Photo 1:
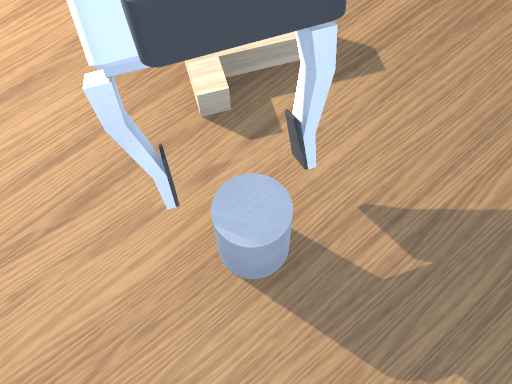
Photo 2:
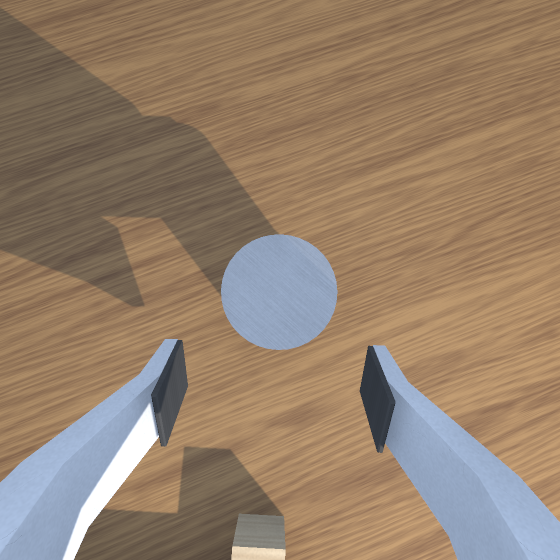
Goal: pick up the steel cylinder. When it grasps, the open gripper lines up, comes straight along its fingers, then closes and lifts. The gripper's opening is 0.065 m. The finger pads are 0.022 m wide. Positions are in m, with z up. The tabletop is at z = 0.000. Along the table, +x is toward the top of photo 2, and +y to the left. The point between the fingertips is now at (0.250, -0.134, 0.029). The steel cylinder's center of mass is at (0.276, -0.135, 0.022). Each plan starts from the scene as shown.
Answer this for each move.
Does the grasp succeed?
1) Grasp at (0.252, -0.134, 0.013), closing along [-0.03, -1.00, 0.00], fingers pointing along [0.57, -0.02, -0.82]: No
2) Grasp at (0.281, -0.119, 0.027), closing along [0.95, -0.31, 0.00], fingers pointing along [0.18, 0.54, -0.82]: Yes
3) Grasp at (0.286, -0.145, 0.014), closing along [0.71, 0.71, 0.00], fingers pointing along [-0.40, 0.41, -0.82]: Yes
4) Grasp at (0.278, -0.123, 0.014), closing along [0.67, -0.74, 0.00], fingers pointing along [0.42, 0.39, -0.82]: Yes
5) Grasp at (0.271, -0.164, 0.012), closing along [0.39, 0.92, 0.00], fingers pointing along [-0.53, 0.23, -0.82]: No
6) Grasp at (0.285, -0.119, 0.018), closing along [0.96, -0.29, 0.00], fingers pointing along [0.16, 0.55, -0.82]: Yes
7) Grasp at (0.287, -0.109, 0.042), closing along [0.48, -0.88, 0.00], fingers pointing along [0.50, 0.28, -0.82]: No
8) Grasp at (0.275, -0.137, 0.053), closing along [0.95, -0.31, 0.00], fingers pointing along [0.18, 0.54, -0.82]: No
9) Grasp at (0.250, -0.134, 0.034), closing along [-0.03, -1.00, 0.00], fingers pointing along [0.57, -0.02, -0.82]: No
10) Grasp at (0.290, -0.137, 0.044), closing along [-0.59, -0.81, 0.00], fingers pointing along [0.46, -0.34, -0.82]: Yes
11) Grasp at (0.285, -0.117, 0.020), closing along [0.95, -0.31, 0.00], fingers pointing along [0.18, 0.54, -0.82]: Yes
